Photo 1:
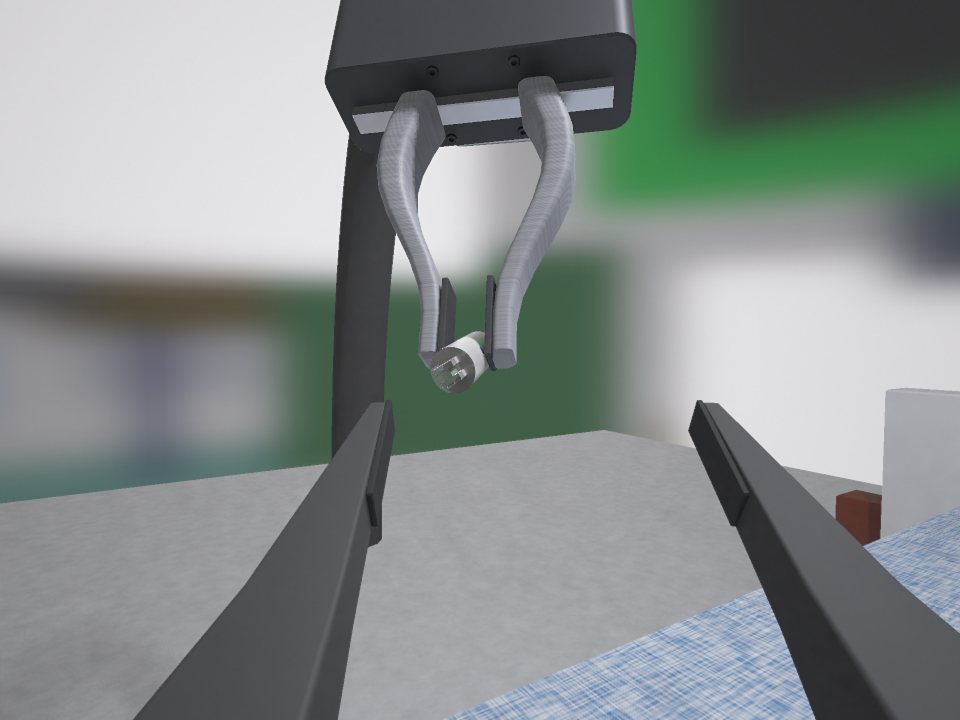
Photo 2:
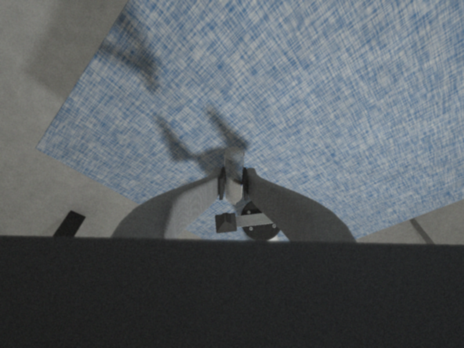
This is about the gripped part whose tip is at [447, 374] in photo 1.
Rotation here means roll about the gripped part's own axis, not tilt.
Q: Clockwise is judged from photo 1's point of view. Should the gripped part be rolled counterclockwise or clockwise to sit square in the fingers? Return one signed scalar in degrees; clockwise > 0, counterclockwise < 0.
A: +28

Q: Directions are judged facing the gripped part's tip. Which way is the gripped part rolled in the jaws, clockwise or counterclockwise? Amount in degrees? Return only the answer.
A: counterclockwise, 28°
